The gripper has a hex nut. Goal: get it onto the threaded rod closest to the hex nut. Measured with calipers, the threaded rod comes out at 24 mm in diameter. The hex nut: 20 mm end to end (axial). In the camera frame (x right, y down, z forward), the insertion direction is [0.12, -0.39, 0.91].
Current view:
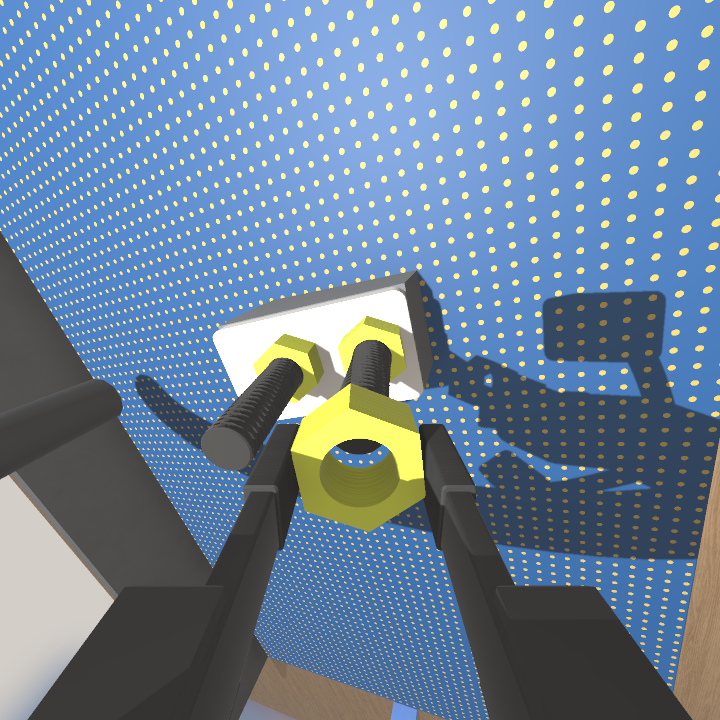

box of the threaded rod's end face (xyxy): [329, 408, 384, 454]
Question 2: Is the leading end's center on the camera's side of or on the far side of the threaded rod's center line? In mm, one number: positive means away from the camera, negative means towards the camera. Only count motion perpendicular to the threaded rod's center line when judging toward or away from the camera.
-2.7
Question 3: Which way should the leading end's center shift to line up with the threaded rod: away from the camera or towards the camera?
away
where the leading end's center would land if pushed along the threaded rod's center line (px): (361, 427)
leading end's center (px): (359, 438)
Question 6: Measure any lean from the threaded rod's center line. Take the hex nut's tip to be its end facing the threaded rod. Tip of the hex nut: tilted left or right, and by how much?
Left by 6°
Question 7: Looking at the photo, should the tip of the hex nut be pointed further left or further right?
It should be pointed further right.
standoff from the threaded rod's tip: 7.0 mm
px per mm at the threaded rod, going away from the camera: 2.1
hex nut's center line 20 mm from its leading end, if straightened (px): (352, 479)
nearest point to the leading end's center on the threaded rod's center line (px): (354, 443)
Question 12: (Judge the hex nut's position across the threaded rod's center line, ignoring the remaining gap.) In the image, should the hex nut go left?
Yes
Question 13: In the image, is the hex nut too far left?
No
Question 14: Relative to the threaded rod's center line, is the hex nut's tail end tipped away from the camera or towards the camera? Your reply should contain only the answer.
towards
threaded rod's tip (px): (356, 432)
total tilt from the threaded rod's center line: 9°
